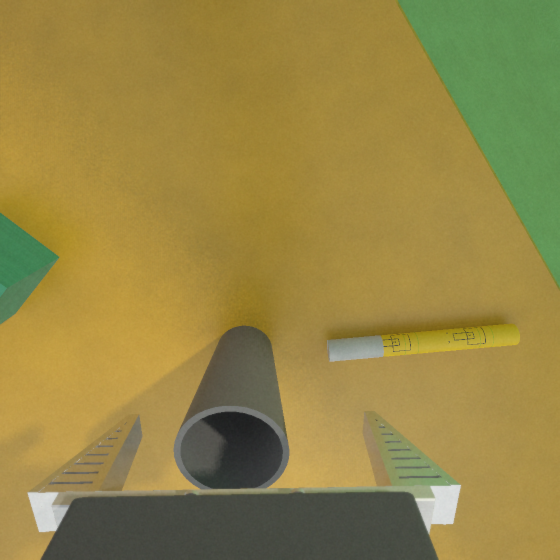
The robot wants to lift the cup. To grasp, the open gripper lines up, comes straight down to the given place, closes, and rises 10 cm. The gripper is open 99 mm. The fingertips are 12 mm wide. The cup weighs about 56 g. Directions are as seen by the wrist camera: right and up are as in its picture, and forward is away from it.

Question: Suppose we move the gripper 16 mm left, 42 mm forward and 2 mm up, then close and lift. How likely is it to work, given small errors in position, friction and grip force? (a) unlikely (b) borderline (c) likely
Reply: b
